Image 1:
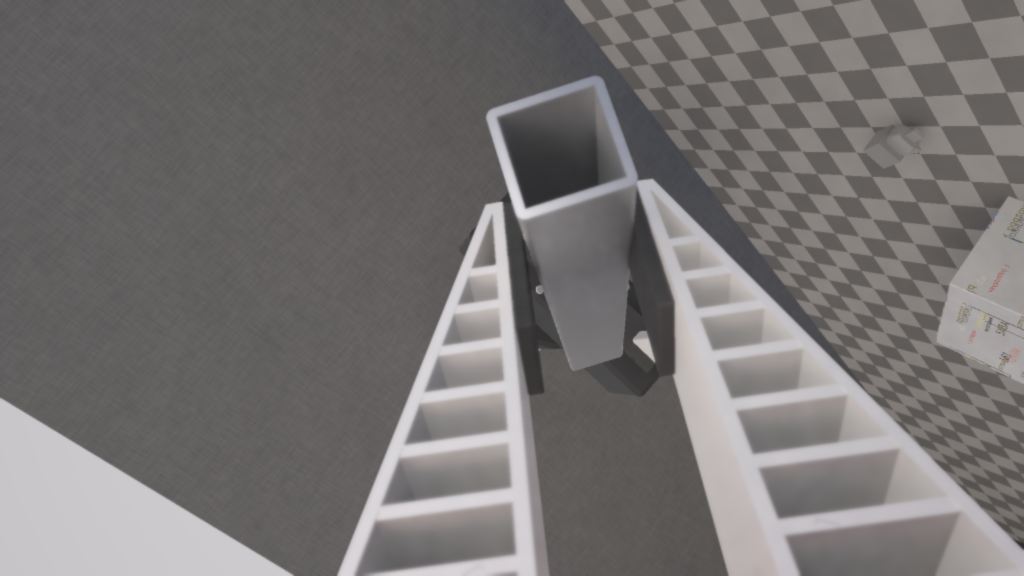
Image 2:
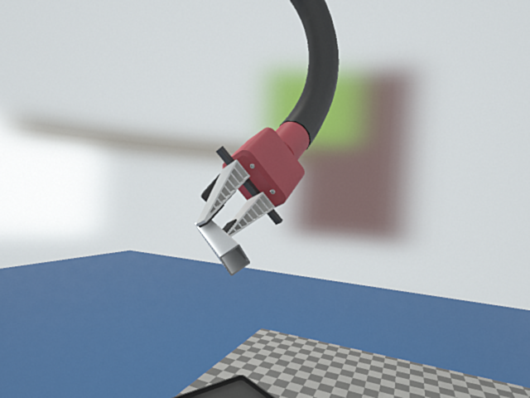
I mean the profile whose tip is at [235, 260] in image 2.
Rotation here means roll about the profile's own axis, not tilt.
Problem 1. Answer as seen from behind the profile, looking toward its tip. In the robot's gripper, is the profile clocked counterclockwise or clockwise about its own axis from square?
counterclockwise

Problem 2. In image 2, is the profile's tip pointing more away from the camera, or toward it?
toward

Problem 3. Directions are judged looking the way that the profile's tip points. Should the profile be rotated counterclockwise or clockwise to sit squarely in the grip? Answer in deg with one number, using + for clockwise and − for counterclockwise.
9

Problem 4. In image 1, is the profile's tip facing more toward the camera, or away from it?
away
